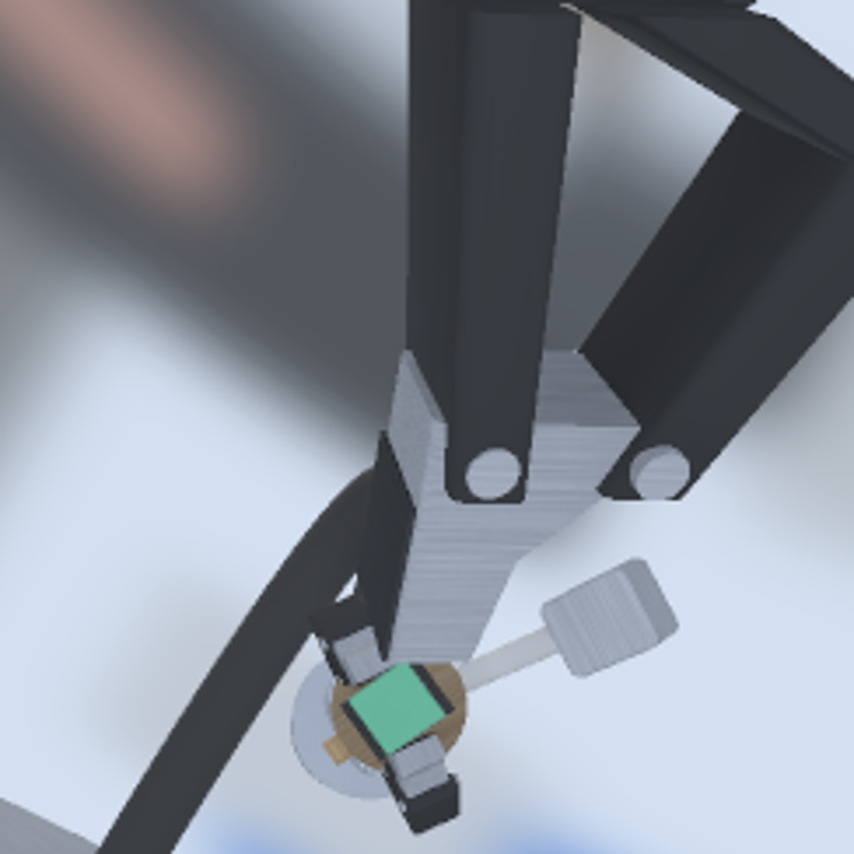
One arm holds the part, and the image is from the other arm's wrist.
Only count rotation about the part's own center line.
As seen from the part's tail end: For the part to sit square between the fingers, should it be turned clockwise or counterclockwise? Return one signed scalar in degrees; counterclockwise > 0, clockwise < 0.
9.7
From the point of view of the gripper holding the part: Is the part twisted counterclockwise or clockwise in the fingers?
Clockwise
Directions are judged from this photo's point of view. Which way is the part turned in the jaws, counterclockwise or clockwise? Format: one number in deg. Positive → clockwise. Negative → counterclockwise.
-9.7
